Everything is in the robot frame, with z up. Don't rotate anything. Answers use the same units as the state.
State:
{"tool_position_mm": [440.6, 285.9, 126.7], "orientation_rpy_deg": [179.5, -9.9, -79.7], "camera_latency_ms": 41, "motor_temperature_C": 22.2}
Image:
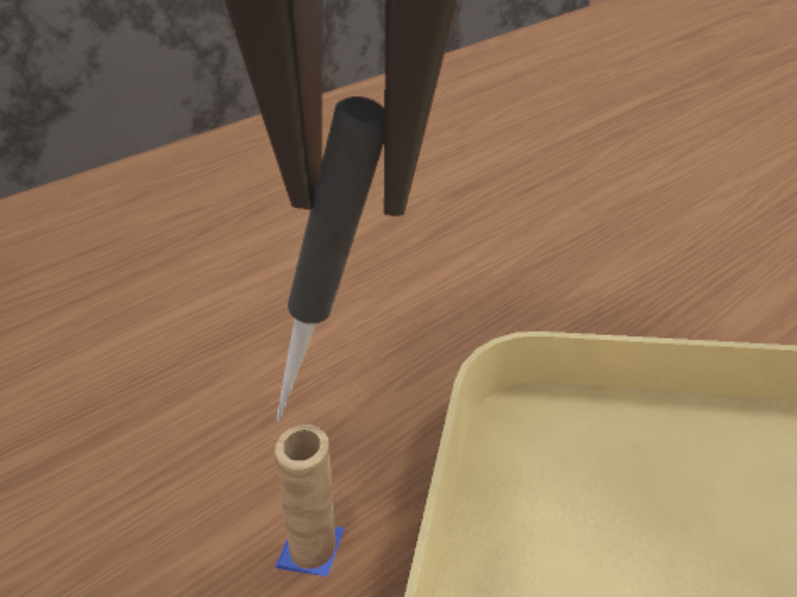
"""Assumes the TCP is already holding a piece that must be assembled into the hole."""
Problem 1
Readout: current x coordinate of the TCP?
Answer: 440.6 mm
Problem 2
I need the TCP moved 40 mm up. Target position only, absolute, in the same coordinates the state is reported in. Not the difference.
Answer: [440.6, 285.9, 166.7]
